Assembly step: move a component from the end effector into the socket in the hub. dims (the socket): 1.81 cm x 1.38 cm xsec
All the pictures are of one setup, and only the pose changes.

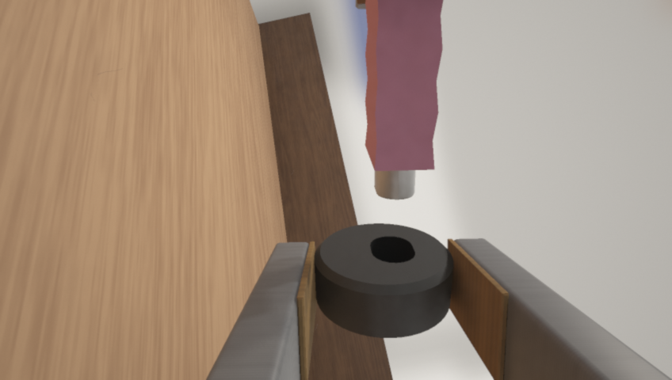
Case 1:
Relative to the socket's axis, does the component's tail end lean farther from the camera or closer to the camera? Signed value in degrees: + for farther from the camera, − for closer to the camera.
0
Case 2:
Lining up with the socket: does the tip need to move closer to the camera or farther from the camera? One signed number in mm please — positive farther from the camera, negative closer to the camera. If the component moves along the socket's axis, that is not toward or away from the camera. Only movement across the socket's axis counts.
0.0
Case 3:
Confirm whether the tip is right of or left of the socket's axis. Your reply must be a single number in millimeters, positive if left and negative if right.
0.0
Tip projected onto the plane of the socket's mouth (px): (392, 248)
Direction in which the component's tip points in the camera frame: [0.02, 0.95, 0.31]

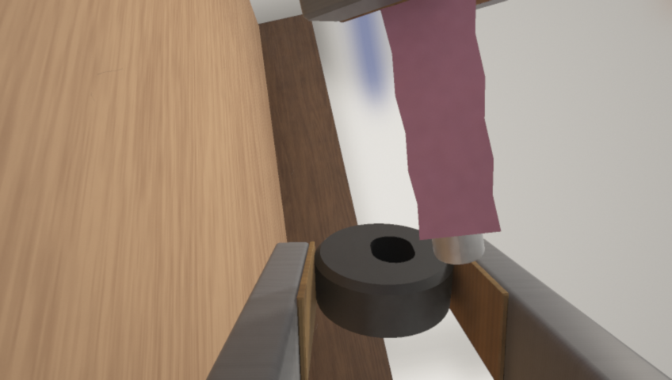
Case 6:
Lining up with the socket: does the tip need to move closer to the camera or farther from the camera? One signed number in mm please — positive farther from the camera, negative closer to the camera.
22.1
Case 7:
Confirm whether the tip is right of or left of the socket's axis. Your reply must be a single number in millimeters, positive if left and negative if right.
-17.9
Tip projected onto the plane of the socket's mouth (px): (453, 295)
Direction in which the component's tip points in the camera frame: [0.21, 0.94, 0.27]

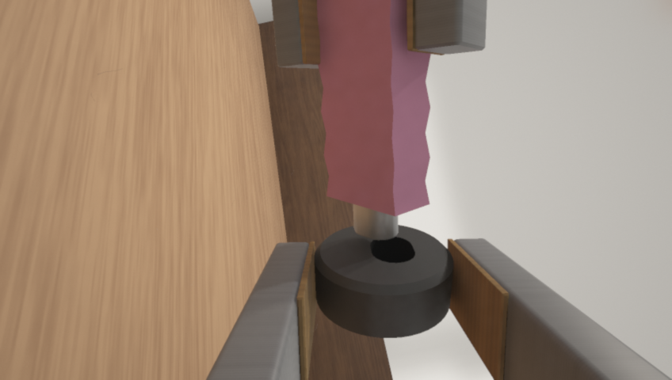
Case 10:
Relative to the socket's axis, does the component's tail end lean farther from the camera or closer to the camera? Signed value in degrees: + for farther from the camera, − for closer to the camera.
4
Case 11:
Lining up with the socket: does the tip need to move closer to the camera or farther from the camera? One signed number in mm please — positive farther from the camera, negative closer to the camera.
-4.3
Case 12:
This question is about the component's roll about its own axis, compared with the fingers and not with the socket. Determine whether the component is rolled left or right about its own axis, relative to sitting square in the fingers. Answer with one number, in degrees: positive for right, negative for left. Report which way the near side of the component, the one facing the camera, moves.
-16
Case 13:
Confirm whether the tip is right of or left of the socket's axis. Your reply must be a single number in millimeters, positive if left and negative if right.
5.4
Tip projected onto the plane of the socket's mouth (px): (375, 241)
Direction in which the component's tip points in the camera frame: [0.06, 0.97, 0.24]
